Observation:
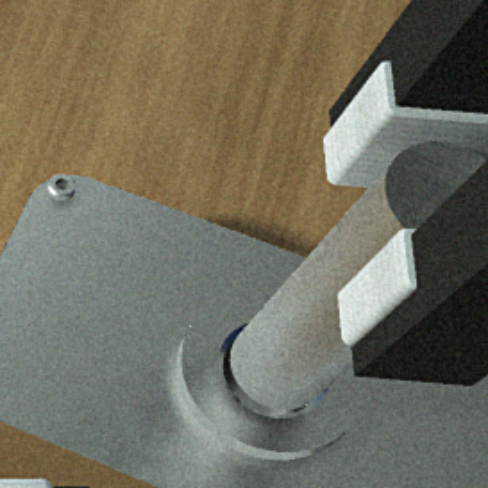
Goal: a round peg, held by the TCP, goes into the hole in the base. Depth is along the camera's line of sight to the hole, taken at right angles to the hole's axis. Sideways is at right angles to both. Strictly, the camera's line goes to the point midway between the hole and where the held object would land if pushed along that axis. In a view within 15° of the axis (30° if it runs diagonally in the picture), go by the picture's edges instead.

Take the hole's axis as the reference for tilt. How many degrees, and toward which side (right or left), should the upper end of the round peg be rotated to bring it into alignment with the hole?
5° to the left
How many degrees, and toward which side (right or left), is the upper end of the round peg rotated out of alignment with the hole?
5° to the right
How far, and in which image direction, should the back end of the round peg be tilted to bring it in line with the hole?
5° to the left
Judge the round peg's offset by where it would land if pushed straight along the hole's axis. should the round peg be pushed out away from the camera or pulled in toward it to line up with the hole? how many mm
pushed out away from the camera, 0.9 mm
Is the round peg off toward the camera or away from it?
toward
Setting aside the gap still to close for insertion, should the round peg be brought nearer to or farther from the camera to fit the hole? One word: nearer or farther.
farther
